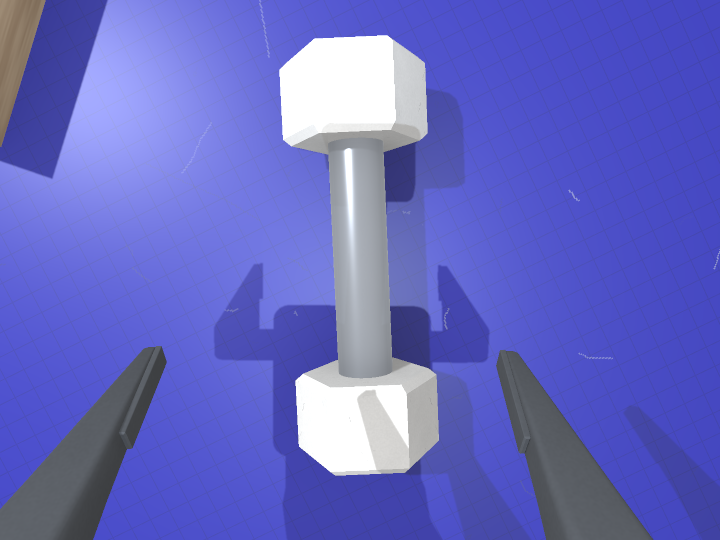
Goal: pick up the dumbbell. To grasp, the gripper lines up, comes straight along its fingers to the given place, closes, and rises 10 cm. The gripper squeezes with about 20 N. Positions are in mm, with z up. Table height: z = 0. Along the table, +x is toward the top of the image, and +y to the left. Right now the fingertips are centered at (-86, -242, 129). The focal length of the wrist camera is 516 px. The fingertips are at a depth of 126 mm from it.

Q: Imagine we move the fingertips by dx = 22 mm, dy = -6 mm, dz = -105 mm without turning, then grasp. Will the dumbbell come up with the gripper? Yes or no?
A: Yes

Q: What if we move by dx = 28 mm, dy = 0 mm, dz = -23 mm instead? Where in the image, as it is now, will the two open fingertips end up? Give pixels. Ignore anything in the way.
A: (193, 237) and (478, 240)

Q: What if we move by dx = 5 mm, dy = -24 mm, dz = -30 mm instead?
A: (281, 315) and (550, 318)

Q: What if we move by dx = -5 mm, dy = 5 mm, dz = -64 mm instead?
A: (217, 329) and (437, 332)

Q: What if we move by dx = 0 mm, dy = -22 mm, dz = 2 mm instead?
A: (254, 356) and (594, 360)

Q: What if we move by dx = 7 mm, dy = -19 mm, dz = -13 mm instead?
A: (255, 315) and (557, 319)

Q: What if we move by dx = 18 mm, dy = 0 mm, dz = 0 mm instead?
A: (163, 280) and (498, 284)

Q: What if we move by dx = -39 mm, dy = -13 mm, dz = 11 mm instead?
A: (209, 534) and (567, 539)

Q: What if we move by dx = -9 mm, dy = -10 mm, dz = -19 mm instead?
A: (227, 371) and (516, 374)
